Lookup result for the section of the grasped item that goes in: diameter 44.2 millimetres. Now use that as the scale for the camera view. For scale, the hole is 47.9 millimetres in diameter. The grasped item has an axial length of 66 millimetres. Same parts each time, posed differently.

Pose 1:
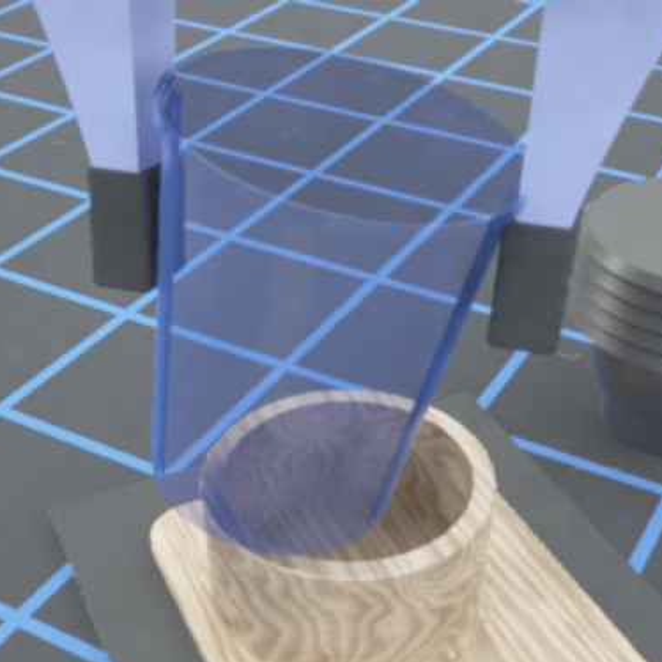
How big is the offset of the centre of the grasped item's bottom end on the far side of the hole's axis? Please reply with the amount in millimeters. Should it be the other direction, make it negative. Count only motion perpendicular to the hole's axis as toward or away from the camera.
-4.4
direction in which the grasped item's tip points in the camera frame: [-0.20, 0.71, 0.67]

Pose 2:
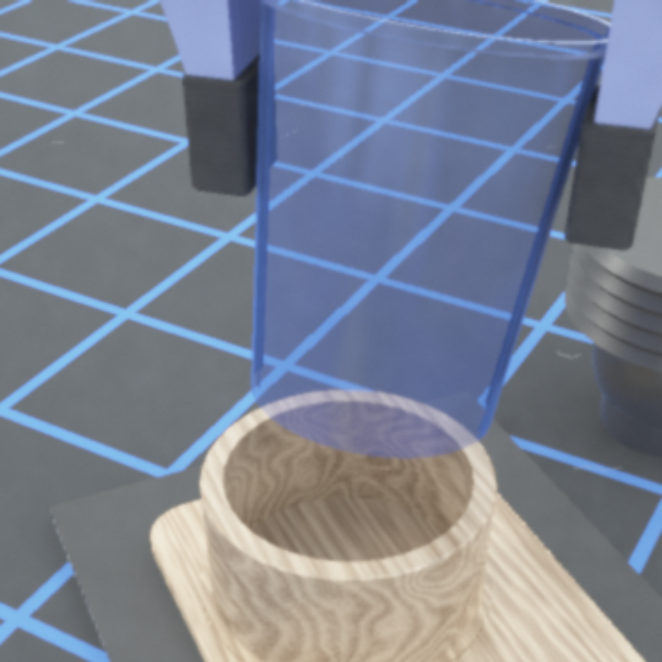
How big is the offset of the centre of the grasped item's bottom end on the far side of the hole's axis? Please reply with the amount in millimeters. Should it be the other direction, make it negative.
+2.6
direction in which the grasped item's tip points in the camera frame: [-0.13, 0.83, 0.54]

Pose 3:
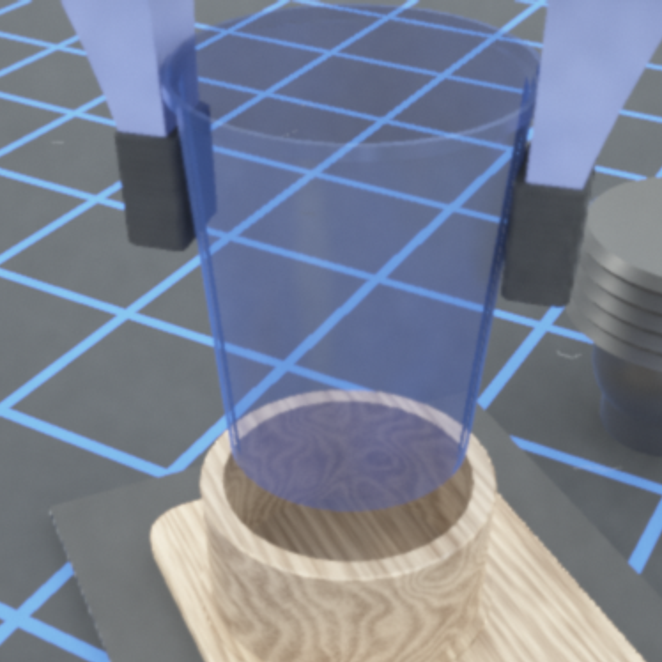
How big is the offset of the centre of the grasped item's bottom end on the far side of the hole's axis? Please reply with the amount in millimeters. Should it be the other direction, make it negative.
0.0
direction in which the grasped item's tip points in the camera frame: [0.00, 0.74, 0.67]

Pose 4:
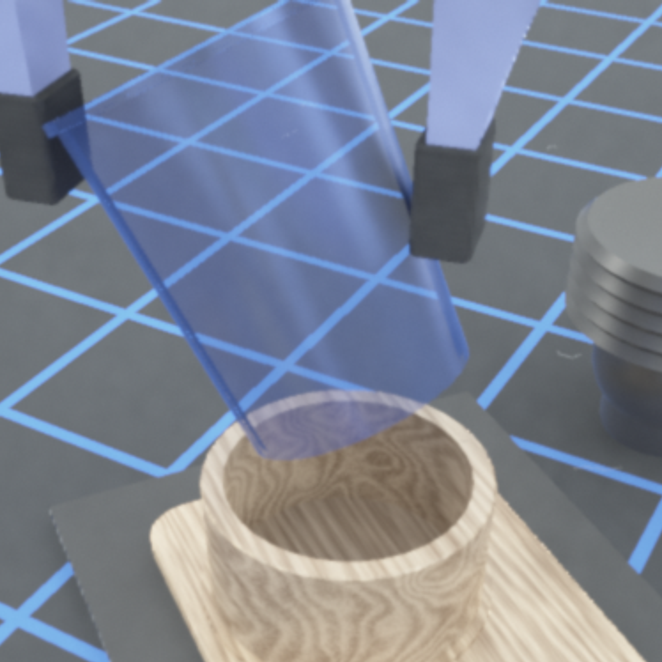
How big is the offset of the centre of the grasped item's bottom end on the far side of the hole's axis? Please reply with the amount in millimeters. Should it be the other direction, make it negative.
+7.9
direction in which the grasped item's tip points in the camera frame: [0.42, 0.81, 0.41]

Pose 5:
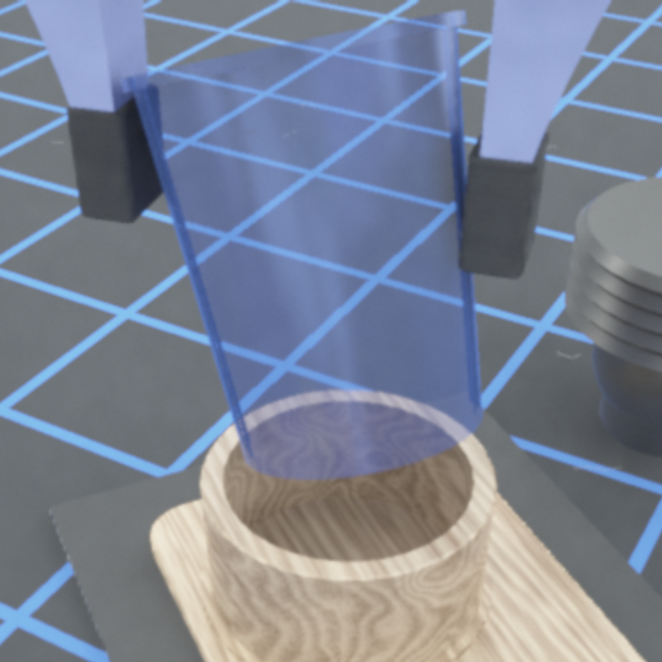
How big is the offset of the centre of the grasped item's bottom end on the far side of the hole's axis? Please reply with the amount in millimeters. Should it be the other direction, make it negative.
-0.8
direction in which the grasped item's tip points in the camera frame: [0.18, 0.90, 0.39]

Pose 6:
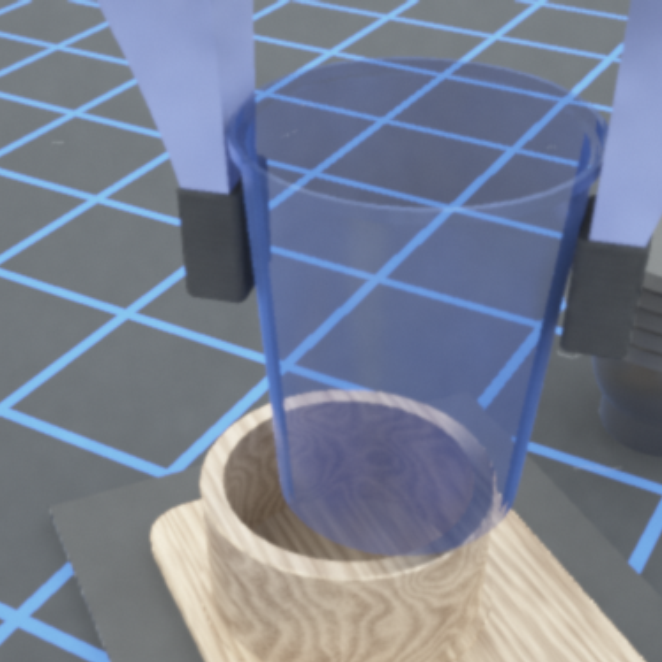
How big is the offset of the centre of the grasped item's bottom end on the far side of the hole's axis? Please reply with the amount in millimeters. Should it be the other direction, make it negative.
-3.1
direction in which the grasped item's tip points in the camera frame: [0.00, 0.74, 0.67]

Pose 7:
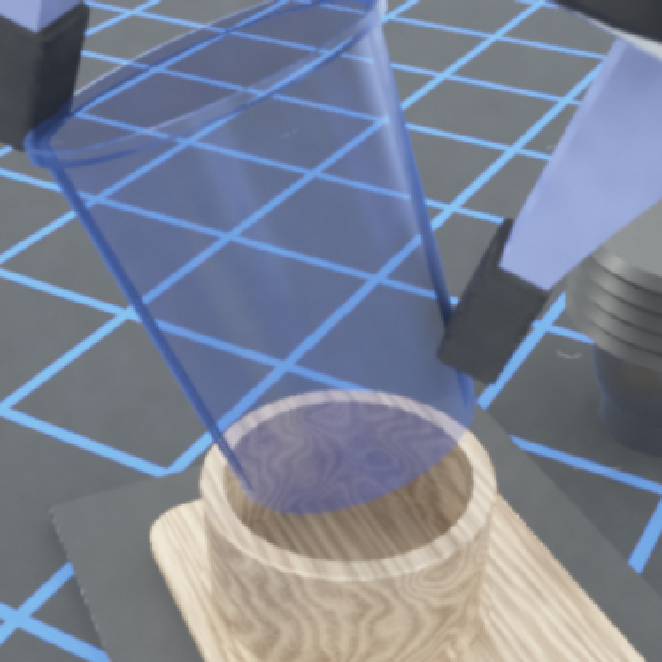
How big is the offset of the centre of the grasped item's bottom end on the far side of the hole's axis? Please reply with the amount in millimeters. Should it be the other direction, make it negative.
-6.7
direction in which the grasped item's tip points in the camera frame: [0.35, 0.76, 0.55]

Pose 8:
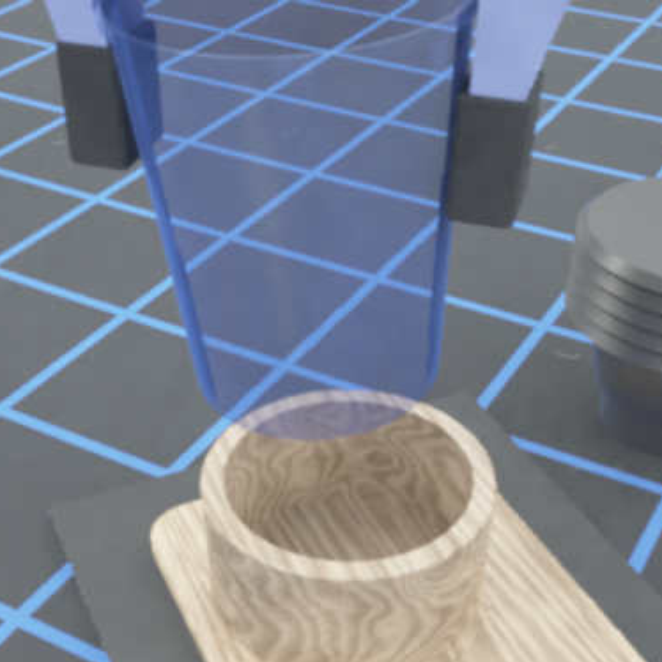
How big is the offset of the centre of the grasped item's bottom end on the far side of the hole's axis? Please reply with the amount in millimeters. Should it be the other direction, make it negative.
+7.4
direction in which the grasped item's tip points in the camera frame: [0.05, 0.71, 0.70]
